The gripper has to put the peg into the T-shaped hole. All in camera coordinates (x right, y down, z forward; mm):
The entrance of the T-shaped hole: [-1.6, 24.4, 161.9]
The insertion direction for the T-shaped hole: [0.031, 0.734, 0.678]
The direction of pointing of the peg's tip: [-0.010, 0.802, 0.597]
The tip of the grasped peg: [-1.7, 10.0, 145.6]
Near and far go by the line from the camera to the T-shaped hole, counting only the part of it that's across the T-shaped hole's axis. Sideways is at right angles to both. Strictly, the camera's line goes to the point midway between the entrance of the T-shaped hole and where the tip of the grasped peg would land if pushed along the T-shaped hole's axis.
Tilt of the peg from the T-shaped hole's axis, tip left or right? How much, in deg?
Left, 2.6°

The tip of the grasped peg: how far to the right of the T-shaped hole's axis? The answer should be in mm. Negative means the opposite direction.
0

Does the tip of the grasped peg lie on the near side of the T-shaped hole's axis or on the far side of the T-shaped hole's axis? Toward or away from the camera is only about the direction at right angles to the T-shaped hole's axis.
Near side

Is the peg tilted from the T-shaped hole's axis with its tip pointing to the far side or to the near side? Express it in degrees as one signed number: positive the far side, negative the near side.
-5.9
